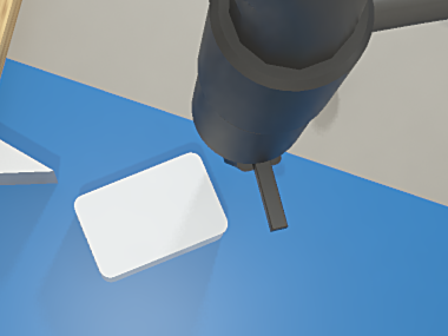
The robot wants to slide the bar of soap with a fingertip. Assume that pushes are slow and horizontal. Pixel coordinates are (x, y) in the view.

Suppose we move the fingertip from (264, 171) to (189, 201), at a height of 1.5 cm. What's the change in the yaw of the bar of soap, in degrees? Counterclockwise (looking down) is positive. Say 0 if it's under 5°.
0
